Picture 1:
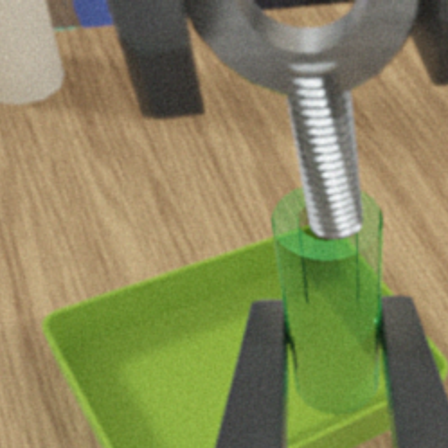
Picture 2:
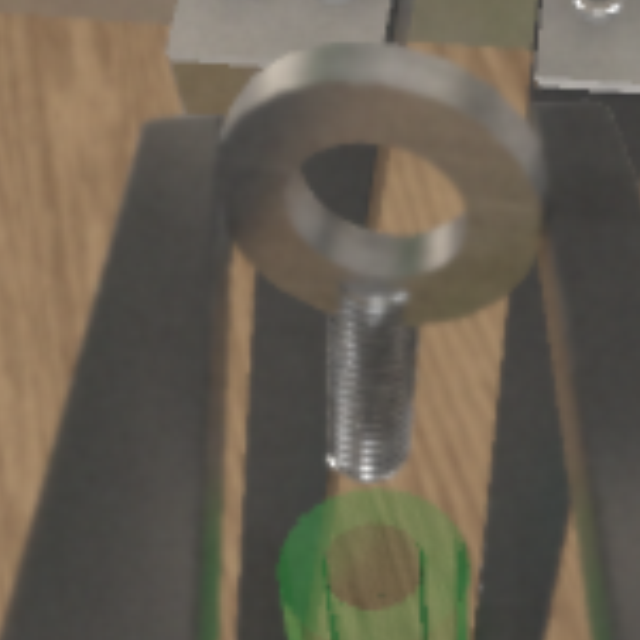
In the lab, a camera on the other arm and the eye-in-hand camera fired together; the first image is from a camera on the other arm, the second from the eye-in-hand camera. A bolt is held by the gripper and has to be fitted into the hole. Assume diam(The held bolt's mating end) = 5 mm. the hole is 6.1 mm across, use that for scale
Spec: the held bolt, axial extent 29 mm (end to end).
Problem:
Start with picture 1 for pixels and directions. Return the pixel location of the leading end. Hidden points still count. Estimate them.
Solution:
[337, 222]
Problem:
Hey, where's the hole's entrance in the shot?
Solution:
[327, 219]
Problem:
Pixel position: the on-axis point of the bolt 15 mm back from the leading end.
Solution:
[314, 63]
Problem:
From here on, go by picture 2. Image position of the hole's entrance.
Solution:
[374, 565]
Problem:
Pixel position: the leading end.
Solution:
[367, 451]
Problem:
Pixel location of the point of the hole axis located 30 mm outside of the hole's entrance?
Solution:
[345, 196]
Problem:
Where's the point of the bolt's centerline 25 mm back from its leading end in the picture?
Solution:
[384, 131]
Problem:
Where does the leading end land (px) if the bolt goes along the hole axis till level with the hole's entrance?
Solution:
[370, 493]
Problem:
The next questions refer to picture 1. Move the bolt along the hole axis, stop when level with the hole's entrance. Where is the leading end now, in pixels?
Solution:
[338, 256]
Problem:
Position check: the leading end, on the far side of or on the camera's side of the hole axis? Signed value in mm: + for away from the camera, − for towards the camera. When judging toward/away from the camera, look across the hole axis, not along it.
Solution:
-5
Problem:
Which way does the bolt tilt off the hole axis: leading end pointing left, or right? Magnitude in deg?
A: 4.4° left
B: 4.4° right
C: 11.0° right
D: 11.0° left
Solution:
B
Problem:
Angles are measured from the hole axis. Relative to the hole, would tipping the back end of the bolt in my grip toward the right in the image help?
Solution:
Yes
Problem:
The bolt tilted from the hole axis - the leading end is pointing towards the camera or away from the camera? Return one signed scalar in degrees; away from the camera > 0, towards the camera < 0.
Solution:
+0.3
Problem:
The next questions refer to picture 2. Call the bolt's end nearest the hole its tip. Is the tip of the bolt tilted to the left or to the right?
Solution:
The tip is tilted to the left.
